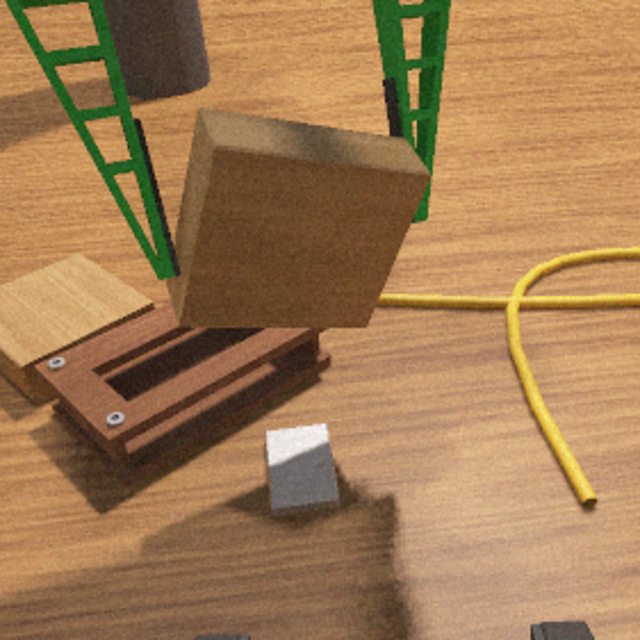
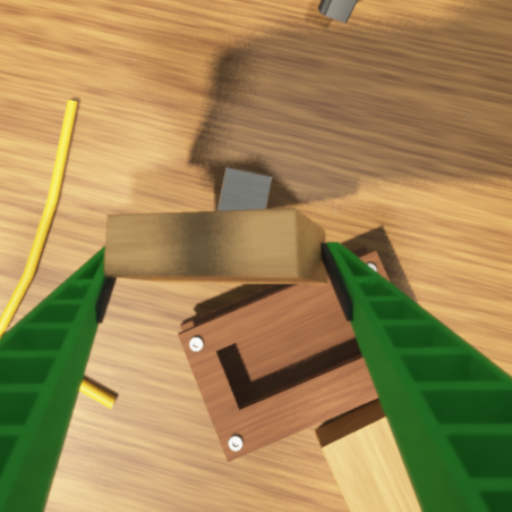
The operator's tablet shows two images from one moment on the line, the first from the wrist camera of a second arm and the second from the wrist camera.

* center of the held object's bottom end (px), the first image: (270, 308)
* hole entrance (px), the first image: (190, 343)
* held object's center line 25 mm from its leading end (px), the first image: (292, 235)
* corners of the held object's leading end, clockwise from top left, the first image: (168, 287), (345, 292), (363, 328), (180, 327)
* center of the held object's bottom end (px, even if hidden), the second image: (246, 257)
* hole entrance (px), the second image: (299, 349)
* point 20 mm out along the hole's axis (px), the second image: (307, 364)
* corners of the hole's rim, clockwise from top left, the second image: (215, 351), (359, 289), (385, 348), (239, 410)
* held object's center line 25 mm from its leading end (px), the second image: (225, 251)
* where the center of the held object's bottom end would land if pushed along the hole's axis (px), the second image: (242, 249)
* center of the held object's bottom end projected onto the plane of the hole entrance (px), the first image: (283, 394)
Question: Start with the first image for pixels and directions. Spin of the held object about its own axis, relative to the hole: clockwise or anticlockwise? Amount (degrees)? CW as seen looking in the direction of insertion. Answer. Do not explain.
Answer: 21.6° clockwise
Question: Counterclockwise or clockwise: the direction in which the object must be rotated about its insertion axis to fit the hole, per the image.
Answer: counterclockwise
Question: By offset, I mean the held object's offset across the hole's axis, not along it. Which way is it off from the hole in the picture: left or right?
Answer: Right
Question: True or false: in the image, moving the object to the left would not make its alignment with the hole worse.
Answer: True
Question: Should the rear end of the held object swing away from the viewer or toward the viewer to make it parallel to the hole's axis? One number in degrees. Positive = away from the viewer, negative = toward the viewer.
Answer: +8.2
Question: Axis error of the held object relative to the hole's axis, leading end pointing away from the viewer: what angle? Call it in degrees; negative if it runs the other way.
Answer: +8.2
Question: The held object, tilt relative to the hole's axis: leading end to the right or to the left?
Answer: left
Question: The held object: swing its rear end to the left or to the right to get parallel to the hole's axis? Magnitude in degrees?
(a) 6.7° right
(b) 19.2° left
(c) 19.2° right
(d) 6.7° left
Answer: b
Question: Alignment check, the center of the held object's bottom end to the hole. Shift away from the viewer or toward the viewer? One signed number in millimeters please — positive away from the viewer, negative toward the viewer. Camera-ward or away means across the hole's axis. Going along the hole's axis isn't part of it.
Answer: +35.1
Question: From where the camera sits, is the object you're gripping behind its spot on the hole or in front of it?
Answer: In front
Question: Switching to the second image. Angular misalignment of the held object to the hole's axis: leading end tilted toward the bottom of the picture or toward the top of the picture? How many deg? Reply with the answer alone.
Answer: 9.7° down
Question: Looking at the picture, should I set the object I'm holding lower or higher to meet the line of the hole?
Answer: lower
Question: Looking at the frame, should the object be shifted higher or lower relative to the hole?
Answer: Lower
